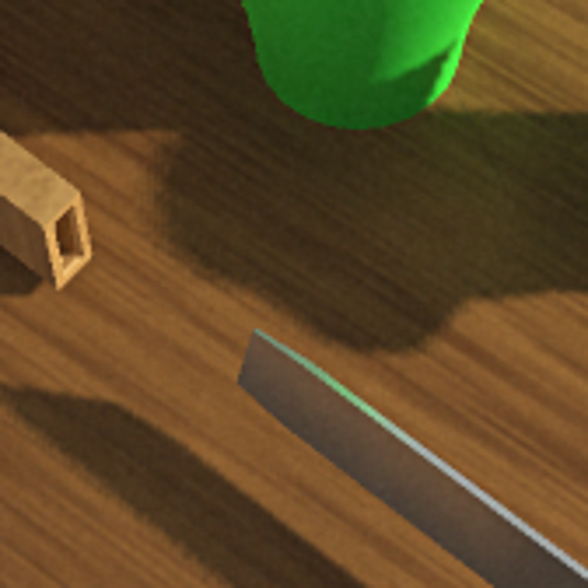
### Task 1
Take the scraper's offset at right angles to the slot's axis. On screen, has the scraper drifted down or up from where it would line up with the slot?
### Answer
Up
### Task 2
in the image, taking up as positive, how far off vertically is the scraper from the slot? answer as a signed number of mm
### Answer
+2.4 mm
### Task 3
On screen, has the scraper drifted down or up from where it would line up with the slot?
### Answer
Up
